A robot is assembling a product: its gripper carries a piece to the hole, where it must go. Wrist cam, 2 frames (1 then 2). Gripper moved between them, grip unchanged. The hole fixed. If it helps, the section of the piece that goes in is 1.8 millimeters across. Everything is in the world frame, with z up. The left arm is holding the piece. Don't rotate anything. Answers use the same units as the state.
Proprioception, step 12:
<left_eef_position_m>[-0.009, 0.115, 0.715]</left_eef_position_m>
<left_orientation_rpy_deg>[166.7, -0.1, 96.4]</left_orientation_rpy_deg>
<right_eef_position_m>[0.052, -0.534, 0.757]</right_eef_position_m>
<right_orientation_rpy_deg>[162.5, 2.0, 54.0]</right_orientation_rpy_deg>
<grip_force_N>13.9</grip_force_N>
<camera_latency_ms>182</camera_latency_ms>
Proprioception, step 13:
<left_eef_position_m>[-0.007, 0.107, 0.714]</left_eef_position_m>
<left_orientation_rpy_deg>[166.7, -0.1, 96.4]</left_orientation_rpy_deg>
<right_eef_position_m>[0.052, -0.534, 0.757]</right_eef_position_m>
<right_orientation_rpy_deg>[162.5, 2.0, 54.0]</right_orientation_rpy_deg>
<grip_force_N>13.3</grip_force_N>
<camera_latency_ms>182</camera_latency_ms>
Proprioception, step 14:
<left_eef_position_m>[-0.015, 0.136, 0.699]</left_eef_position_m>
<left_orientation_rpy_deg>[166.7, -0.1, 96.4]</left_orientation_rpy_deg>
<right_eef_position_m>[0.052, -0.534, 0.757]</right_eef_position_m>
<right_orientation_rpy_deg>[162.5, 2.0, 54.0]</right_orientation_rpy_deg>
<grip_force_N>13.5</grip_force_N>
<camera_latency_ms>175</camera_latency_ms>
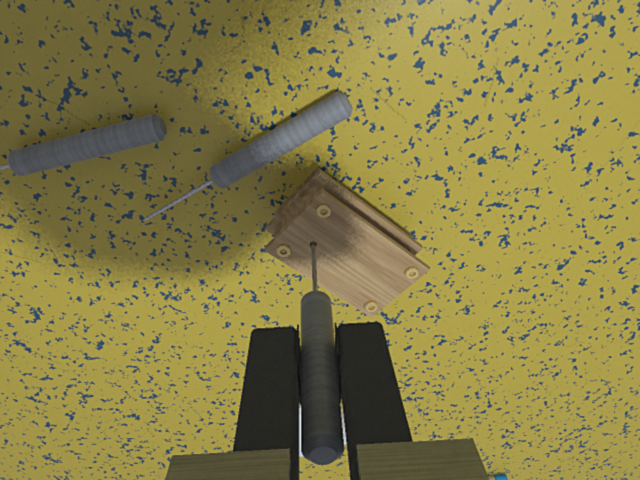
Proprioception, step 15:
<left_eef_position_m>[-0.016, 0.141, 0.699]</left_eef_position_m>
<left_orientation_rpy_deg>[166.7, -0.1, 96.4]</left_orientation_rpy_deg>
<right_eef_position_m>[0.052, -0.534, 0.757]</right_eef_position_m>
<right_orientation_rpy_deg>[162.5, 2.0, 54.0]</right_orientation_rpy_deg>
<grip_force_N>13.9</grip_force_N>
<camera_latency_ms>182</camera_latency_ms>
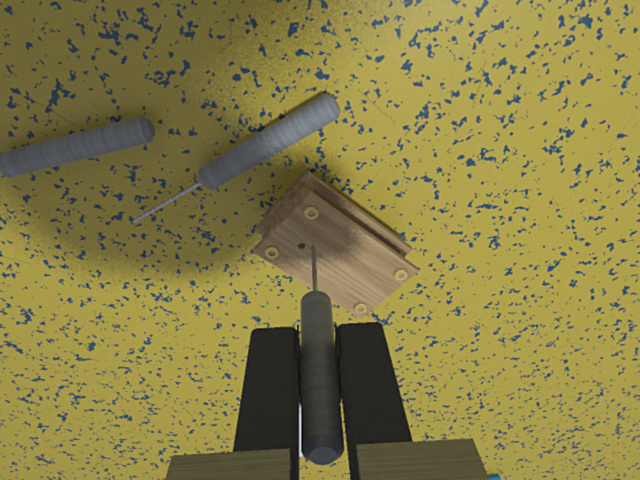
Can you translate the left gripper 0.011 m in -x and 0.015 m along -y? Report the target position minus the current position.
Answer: [-0.011, -0.015, 0.000]
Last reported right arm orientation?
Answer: [162.5, 2.0, 54.0]
